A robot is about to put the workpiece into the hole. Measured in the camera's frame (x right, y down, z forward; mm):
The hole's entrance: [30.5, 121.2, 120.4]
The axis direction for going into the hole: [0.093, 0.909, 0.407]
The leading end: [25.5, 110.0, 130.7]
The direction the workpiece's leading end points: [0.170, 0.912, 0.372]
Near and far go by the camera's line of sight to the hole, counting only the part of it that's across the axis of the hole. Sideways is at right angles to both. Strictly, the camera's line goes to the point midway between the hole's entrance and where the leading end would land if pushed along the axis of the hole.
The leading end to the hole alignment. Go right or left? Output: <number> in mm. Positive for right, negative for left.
7.0
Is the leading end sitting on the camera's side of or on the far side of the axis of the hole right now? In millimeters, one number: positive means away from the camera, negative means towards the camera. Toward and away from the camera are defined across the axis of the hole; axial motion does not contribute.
12.9
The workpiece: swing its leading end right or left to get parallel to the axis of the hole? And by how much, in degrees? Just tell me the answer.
left, 5 degrees
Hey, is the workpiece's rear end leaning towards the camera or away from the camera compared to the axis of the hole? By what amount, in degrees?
away, 1 degree
